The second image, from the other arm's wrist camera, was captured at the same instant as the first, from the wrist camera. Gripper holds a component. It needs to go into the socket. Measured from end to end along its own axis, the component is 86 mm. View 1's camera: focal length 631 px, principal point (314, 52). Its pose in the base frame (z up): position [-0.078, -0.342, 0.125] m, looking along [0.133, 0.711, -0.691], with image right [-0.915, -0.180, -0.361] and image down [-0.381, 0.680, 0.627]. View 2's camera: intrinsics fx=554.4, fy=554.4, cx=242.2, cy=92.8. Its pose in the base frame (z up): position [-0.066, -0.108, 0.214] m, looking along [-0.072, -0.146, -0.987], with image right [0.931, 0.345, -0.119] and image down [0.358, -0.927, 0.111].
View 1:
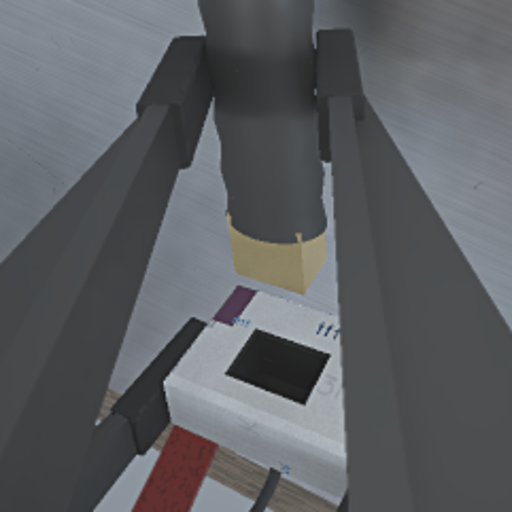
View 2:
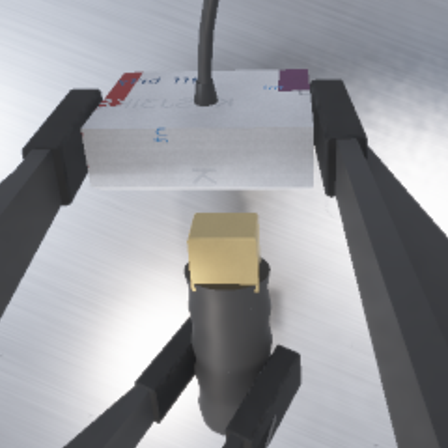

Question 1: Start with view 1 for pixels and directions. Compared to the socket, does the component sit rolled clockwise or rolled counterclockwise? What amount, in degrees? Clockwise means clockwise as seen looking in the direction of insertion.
0°
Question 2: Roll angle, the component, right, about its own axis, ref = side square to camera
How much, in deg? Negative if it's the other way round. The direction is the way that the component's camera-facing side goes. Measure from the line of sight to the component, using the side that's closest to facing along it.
-32
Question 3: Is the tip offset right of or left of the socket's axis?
Right
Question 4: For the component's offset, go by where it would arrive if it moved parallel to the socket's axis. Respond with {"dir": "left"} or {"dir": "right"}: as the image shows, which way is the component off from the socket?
{"dir": "right"}
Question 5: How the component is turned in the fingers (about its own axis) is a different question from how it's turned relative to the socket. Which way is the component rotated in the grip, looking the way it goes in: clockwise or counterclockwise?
clockwise
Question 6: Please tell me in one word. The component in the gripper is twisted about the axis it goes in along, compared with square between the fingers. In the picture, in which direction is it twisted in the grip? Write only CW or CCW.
CW
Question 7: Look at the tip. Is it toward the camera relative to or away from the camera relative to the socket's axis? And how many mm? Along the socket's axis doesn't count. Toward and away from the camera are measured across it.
7.6 mm away
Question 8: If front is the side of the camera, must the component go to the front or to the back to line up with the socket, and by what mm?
To the front, 7.6 mm.
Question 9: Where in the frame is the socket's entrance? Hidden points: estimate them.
(278, 364)
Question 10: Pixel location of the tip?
(281, 268)
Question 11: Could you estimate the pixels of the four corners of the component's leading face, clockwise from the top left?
(261, 244), (324, 262), (303, 295), (237, 274)
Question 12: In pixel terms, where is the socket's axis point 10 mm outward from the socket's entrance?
(275, 338)
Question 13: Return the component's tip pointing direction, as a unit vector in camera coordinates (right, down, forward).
[0.06, 0.92, 0.40]
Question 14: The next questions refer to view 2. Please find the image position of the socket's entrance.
(210, 162)
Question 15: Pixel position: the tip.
(223, 225)
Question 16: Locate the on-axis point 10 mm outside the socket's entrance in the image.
(213, 192)
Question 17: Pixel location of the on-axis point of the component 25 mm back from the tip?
(228, 287)
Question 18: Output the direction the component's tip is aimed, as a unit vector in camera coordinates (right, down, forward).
[-0.05, -0.92, -0.38]
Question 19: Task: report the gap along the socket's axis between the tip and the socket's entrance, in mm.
27.6
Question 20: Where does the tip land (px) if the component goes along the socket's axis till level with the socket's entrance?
(218, 148)
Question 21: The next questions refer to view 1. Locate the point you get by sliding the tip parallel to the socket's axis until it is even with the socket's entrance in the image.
(288, 341)
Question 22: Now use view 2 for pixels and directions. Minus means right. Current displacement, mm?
-2.4 mm
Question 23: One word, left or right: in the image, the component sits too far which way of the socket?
right
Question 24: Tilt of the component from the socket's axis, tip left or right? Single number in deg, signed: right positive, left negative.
0
